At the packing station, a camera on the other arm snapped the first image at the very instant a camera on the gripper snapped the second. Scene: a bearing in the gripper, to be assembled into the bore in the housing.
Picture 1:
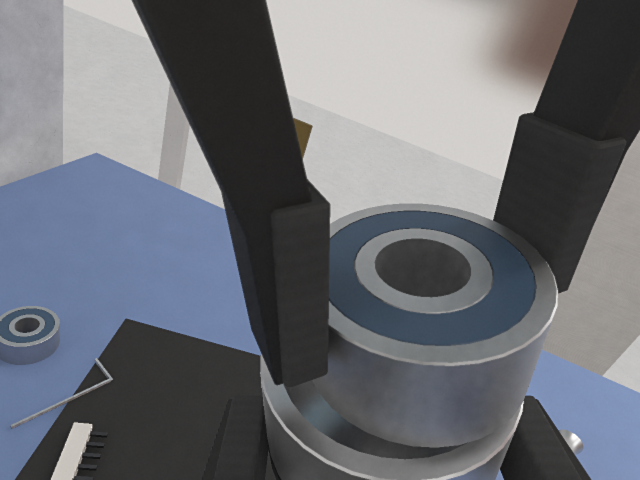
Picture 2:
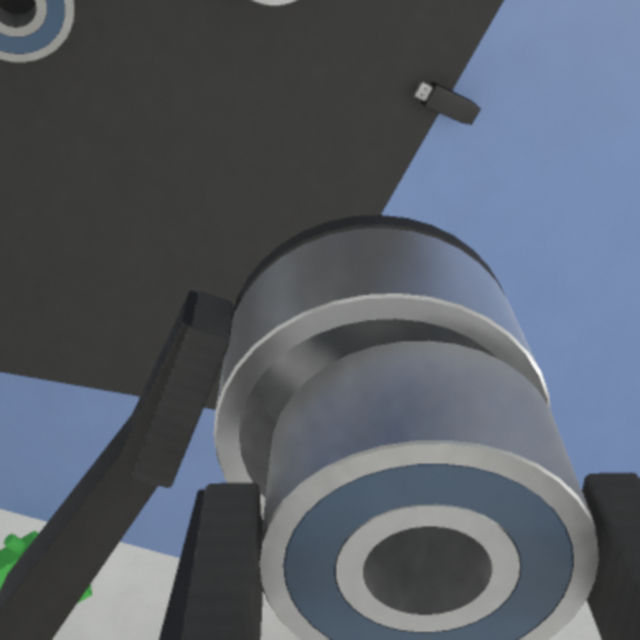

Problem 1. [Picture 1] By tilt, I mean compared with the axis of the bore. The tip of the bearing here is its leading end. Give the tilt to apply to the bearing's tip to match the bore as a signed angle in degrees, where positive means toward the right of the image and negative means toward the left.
-1.9°
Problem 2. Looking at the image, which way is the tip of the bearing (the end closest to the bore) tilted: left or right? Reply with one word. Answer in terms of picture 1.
right
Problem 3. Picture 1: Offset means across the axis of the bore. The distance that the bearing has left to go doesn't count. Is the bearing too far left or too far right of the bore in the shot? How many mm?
Right, 4.7 mm
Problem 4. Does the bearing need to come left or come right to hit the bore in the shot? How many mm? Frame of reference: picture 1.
Left, 4.7 mm
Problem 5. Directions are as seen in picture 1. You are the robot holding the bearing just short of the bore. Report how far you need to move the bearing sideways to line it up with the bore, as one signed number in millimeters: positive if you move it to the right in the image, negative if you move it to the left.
-4.7 mm
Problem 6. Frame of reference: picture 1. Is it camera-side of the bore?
No.
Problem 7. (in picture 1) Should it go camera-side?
Yes.
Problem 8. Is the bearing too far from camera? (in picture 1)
Yes
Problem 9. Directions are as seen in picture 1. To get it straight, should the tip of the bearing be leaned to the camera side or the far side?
Lean it 1.5° to the camera side.
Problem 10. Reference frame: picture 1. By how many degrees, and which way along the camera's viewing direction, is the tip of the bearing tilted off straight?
1.5° away from the camera
